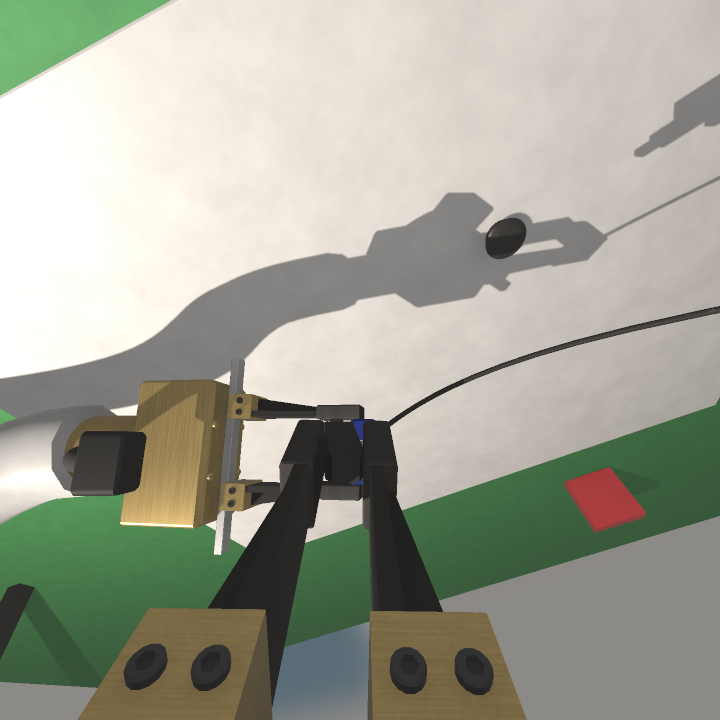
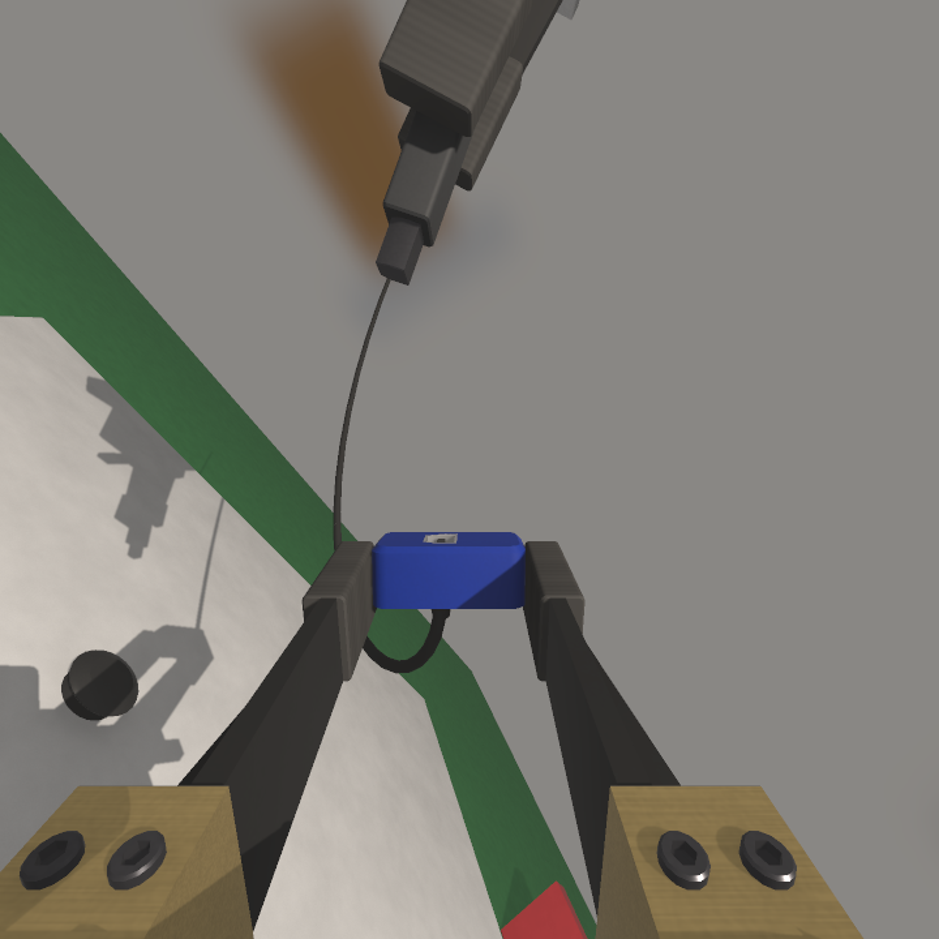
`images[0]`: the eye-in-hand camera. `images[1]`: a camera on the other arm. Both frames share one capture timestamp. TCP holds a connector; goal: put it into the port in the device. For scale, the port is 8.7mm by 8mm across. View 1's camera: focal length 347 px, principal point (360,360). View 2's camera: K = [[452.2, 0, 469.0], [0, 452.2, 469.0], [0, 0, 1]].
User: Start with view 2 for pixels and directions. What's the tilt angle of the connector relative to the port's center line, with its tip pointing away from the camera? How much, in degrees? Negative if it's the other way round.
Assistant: -5
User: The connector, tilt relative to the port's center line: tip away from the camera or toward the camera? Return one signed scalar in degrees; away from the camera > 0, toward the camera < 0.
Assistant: -5
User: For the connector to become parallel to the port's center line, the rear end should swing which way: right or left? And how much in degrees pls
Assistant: 20 degrees left
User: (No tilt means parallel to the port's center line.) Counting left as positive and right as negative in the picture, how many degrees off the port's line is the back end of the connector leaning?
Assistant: -20°
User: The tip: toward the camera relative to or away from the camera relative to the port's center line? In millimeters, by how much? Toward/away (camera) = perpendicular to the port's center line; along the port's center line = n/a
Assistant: 12.2 mm toward
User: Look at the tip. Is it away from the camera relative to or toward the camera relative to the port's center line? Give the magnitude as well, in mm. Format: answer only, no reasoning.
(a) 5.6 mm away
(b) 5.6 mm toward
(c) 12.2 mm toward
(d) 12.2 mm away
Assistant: c
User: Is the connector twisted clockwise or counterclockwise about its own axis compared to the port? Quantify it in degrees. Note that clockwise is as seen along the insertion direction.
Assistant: 2 degrees clockwise
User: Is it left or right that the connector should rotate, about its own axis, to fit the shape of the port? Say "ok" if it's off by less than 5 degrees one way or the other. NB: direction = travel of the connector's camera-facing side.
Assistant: ok
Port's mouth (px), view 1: (363,447)
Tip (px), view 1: (336,426)
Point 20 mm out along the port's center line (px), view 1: (363,447)
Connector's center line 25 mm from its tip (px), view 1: (340,443)
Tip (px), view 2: (391,274)
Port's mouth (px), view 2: (440,538)
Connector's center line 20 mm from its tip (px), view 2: (419,197)
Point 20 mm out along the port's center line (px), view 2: (440,468)
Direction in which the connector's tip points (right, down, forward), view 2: [-0.33, 0.94, -0.04]
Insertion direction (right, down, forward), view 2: [0.00, 1.00, 0.10]
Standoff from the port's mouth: 68.2 mm
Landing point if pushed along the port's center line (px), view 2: (396,551)
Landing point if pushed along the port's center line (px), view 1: (342,430)
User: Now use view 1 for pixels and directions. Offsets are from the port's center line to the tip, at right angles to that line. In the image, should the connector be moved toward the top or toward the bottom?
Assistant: Bottom
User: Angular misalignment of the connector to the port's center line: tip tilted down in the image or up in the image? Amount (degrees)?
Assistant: 19 degrees up
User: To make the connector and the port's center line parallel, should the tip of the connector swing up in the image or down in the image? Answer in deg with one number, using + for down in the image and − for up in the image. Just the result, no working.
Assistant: 19
